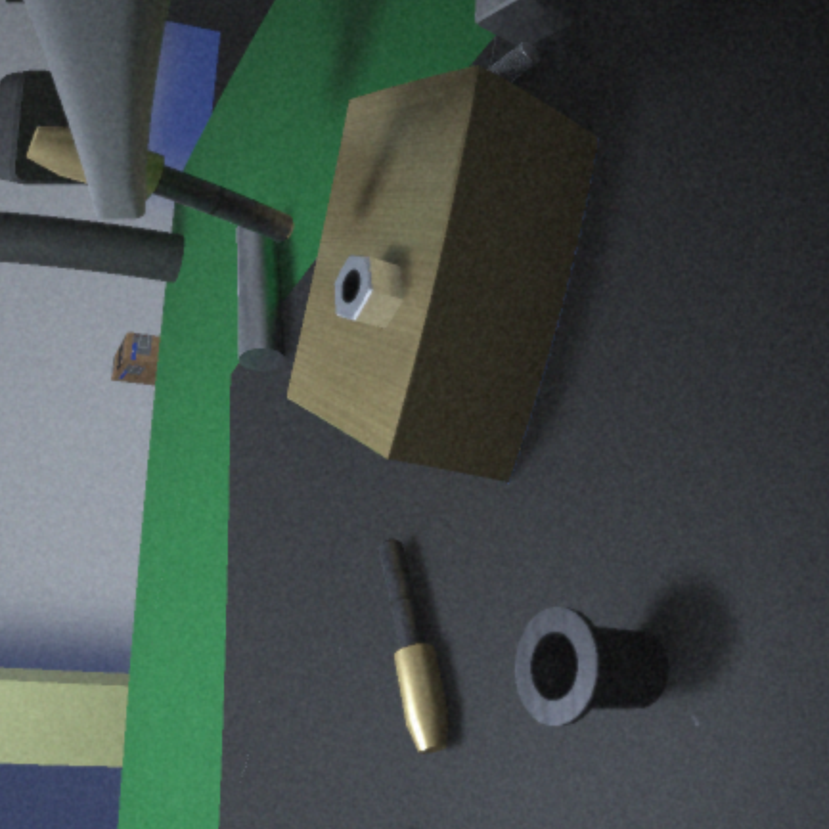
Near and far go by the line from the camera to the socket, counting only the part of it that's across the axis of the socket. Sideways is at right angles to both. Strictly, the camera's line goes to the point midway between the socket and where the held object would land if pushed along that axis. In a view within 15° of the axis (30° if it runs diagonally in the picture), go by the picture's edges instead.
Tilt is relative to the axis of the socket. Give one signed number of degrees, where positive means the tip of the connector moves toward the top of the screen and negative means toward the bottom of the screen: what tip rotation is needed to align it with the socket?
9.0
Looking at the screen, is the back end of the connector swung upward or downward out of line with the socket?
upward
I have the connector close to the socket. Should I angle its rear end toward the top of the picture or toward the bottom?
Bottom
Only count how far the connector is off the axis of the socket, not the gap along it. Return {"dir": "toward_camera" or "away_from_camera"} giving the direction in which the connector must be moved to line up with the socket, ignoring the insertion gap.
{"dir": "toward_camera"}
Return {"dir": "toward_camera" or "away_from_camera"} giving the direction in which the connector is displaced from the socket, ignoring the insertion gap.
{"dir": "away_from_camera"}
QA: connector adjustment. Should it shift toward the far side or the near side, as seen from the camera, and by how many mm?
Near side, 20 mm
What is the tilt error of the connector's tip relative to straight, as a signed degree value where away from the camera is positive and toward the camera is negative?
+4.1°
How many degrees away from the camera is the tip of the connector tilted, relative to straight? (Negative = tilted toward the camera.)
4.1°
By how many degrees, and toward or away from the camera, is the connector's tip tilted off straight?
4.1 degrees, away from the camera.
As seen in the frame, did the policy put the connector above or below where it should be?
Above
